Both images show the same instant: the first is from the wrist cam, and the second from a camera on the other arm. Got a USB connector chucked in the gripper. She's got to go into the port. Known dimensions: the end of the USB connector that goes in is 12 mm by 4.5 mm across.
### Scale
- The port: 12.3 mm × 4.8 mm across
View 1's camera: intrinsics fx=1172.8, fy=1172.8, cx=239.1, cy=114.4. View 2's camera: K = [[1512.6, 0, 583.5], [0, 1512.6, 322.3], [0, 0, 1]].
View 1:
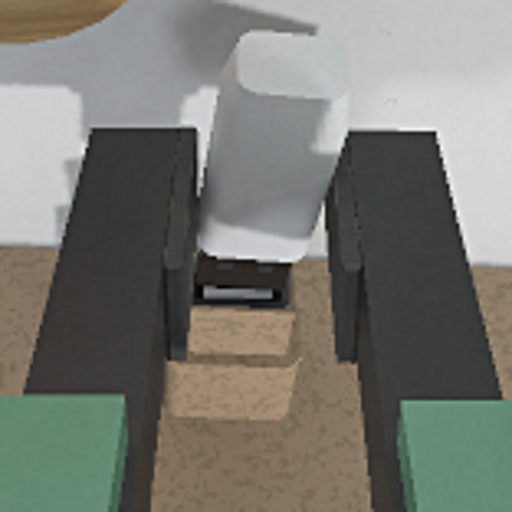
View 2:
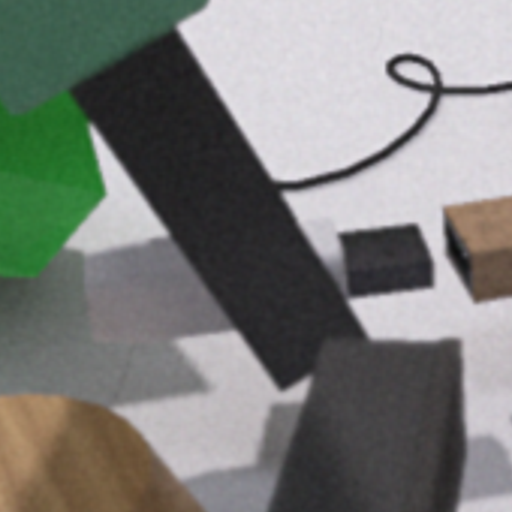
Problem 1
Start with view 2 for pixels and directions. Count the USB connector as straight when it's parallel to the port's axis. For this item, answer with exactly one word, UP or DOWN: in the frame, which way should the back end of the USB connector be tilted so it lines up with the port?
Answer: DOWN
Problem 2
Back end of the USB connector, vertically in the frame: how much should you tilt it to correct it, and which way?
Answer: 2.2°, down
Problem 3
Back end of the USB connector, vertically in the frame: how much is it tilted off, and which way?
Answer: 2.2°, up
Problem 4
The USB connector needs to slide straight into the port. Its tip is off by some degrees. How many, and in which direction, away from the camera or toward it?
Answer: 3.4 degrees, toward the camera.
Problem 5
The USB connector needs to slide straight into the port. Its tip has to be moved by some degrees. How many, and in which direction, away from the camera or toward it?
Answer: 3.4 degrees, away from the camera.
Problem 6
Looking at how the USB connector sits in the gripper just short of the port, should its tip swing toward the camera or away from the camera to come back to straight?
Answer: Its tip should swing 3.4° away from the camera.
